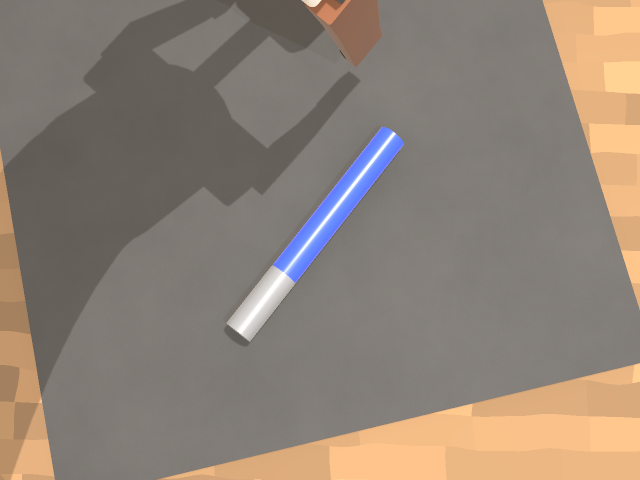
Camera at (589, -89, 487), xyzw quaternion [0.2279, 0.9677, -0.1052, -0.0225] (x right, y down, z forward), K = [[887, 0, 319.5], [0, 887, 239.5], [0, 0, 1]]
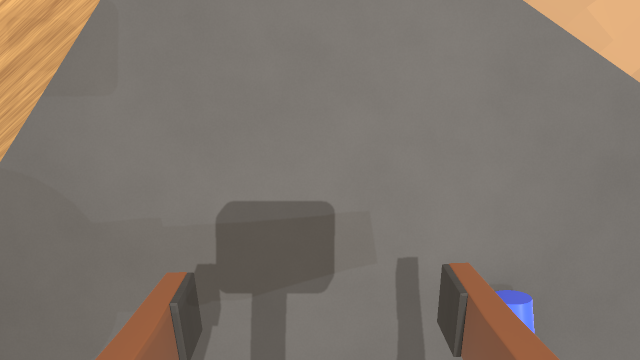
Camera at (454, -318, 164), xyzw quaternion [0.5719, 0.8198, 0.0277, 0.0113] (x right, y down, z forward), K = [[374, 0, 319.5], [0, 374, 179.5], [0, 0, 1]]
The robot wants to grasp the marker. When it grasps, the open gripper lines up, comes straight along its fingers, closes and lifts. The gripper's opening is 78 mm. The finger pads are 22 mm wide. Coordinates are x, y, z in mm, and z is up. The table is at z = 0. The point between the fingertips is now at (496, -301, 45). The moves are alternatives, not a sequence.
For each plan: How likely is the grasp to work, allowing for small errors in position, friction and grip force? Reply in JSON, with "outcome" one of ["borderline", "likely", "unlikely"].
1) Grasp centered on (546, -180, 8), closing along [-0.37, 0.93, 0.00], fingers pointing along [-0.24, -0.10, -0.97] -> {"outcome": "likely"}
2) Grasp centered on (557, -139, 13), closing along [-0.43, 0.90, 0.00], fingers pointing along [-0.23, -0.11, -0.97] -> {"outcome": "unlikely"}
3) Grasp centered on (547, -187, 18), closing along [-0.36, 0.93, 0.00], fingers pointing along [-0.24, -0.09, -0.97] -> {"outcome": "unlikely"}
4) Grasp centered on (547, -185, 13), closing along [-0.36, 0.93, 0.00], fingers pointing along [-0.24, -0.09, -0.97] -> {"outcome": "borderline"}
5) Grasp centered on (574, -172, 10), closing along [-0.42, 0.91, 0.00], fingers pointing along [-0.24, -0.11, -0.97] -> {"outcome": "likely"}
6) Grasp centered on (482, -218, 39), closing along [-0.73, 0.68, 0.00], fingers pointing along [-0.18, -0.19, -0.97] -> {"outcome": "unlikely"}
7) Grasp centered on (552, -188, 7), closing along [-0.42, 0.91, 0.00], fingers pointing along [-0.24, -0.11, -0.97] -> {"outcome": "likely"}
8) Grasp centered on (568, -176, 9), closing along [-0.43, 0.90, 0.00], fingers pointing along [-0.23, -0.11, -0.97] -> {"outcome": "likely"}
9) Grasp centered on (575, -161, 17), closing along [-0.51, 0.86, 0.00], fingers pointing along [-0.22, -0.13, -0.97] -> {"outcome": "unlikely"}
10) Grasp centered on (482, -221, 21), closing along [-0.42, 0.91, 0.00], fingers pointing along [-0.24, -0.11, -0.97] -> {"outcome": "unlikely"}
